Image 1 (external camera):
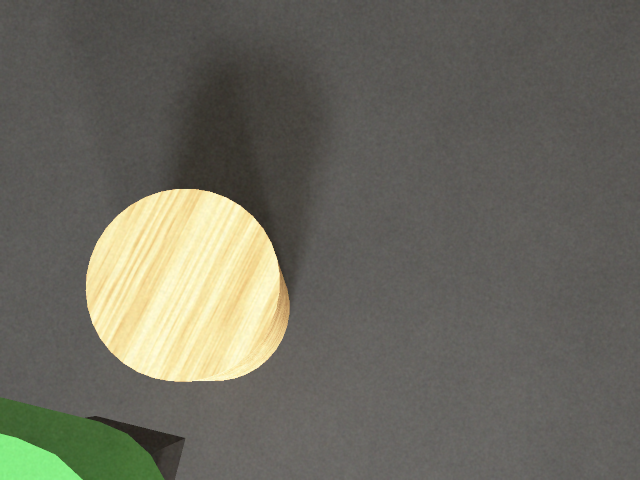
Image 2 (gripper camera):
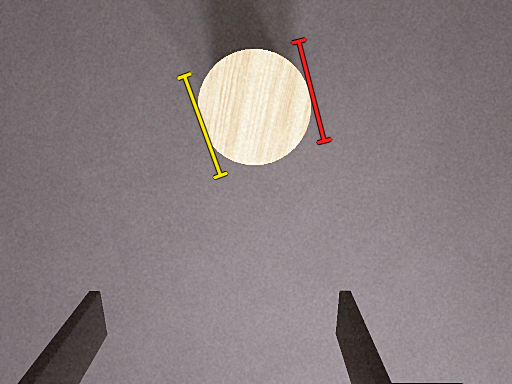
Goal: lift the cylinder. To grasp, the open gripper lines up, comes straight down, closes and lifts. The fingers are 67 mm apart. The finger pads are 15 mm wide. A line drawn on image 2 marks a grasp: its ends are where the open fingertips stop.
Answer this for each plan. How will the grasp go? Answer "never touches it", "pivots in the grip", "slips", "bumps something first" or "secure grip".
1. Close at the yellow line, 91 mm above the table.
slips
